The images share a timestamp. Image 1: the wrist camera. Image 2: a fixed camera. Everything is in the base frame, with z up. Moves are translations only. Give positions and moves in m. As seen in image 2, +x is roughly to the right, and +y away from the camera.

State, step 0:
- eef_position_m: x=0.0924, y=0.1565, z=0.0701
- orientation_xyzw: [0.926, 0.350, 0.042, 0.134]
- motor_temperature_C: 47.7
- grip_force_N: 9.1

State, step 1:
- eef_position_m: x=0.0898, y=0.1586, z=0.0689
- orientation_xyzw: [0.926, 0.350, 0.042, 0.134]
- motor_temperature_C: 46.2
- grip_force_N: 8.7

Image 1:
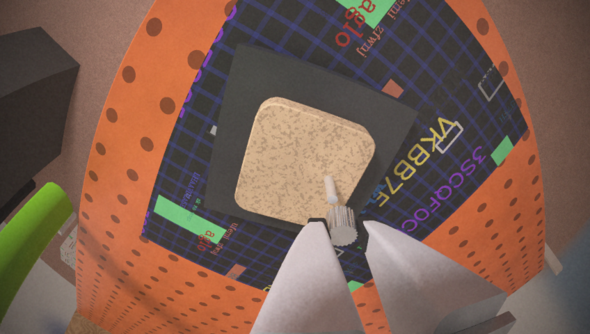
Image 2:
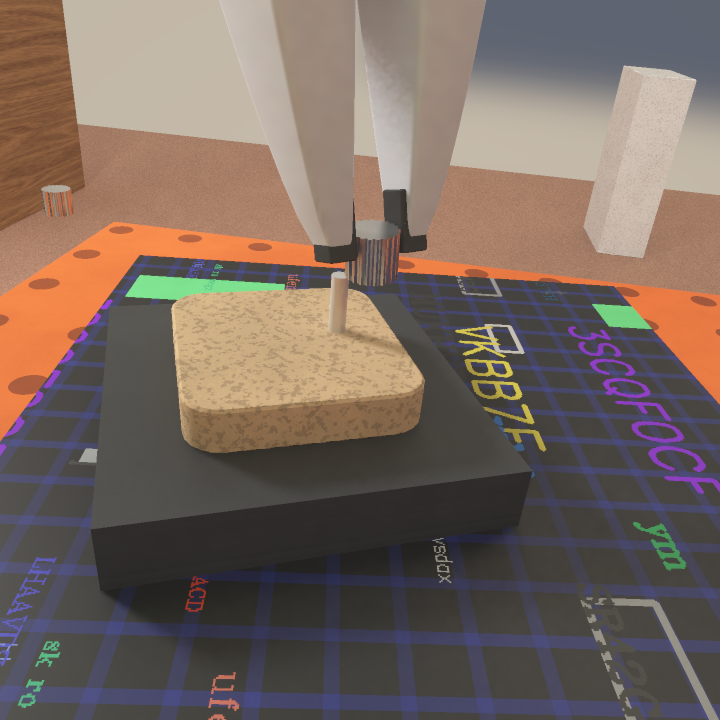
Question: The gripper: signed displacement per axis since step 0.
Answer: x=-0.0026, y=0.0021, z=-0.0012
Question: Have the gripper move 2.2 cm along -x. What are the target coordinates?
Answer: x=0.0678, y=0.1586, z=0.0689
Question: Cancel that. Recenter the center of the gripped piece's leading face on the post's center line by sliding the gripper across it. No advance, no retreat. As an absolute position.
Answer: x=0.0790, y=0.1627, z=0.0689
